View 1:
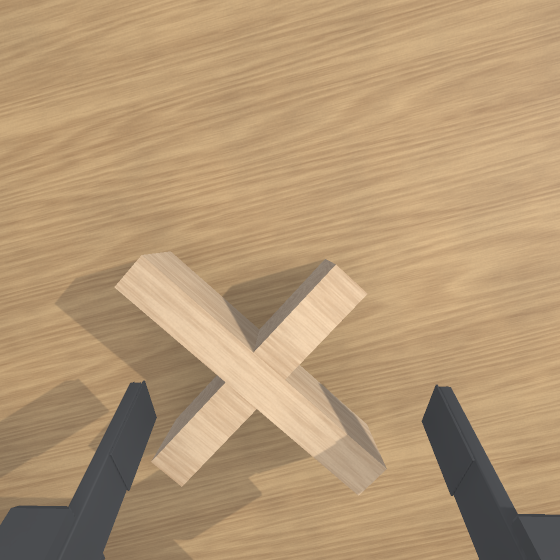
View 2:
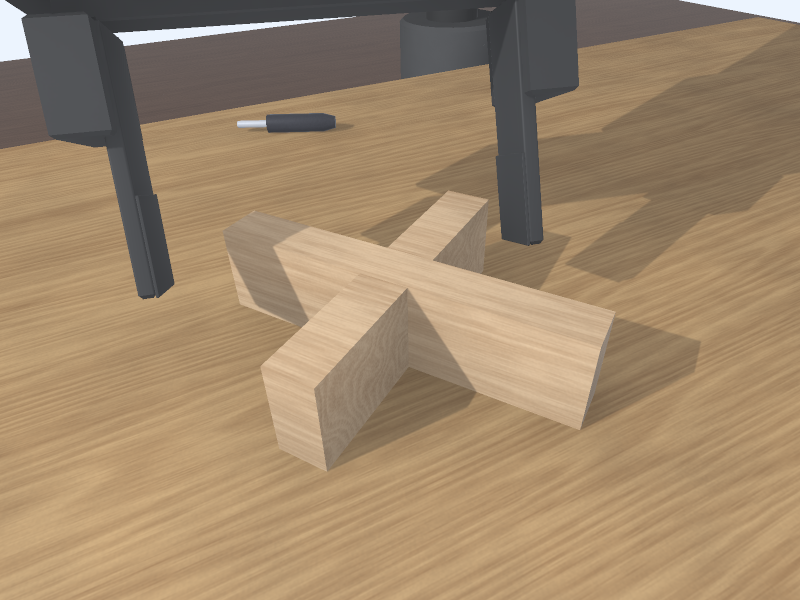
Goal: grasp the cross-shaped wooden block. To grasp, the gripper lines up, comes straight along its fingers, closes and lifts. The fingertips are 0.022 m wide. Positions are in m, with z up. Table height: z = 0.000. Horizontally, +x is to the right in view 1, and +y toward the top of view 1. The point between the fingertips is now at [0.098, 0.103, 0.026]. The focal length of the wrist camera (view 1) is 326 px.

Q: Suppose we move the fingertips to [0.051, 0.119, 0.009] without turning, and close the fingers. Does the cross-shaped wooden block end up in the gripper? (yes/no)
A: no

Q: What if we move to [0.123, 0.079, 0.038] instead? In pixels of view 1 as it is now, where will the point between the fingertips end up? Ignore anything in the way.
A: [360, 480]

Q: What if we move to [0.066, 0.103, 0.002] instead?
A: [219, 374]
